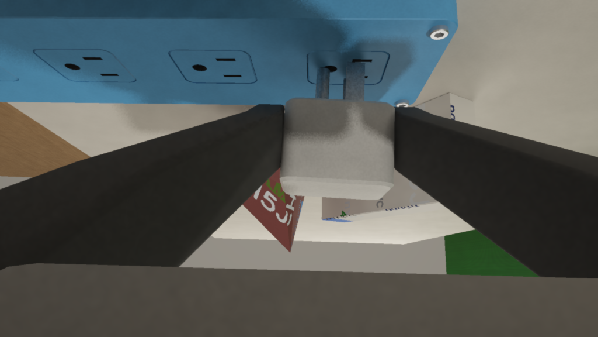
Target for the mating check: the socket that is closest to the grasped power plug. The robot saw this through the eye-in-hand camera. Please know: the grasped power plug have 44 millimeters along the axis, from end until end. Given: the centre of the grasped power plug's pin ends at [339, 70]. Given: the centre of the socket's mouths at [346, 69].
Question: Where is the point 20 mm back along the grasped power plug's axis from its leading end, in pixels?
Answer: [337, 122]

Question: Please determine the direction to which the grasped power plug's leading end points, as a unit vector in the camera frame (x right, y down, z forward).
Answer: [0.06, -0.97, 0.24]

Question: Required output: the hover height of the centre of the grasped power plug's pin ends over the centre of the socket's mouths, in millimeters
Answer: 0

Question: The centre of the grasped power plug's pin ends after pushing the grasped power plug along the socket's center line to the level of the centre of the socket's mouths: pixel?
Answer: [339, 69]

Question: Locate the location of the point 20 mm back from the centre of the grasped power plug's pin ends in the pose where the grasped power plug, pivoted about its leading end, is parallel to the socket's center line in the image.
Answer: [339, 122]

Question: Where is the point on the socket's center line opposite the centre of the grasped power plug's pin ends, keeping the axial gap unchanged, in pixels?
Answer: [346, 70]

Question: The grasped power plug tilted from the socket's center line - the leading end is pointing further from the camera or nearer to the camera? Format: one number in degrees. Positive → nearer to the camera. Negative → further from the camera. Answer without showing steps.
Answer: 0

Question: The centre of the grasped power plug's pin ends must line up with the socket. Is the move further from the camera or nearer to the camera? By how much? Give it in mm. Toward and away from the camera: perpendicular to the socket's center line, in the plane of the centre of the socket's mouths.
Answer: 0 mm

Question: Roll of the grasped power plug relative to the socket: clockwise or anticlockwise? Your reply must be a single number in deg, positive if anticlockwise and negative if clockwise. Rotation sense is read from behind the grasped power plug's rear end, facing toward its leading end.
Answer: -1

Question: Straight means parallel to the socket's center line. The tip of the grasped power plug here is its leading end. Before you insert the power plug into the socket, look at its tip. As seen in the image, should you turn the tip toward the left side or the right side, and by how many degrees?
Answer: The left side, 2 degrees

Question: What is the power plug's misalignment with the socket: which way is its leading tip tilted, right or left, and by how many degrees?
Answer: Right, 2 degrees

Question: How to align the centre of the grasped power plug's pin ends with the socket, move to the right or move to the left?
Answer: right

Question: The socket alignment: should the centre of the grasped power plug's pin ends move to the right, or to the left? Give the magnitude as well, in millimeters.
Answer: 2 mm right
